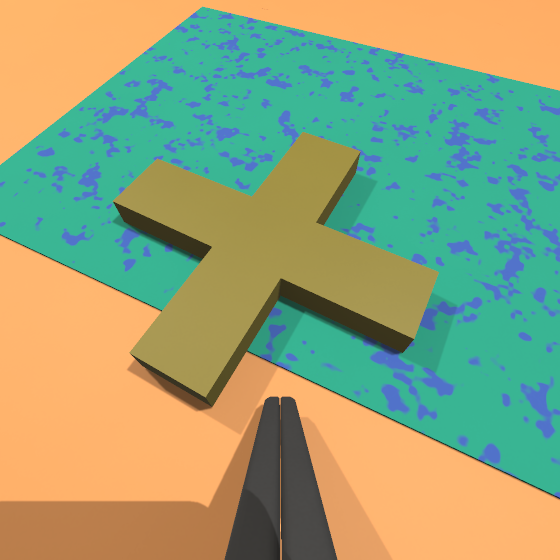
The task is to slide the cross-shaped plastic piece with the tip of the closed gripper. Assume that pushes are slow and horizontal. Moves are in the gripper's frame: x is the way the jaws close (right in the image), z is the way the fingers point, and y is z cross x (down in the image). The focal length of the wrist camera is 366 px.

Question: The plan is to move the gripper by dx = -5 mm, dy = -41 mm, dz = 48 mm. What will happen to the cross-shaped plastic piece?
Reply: It slides along with almost no turn.
